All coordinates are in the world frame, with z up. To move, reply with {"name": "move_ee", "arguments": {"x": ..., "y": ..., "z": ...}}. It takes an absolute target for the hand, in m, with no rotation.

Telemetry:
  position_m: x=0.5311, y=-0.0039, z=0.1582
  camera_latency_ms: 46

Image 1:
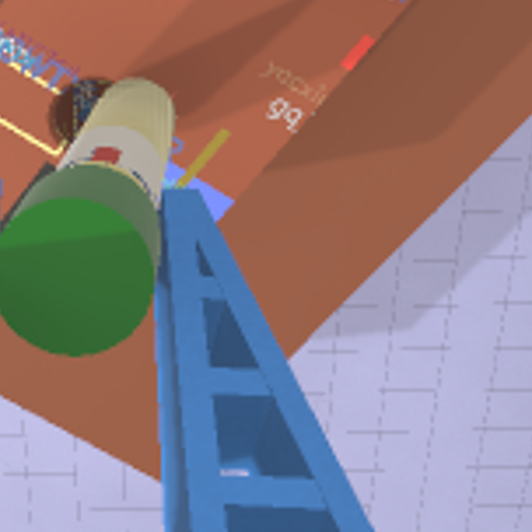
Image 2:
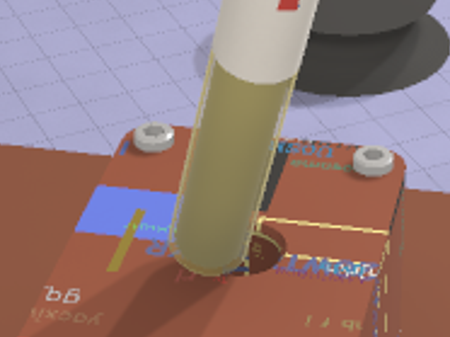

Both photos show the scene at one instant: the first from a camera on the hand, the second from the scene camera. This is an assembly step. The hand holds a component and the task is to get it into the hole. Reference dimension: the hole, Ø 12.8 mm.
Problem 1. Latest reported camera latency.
46 ms
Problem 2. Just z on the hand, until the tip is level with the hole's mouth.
{"name": "move_ee", "arguments": {"x": 0.5311, "y": -0.0039, "z": 0.1554}}
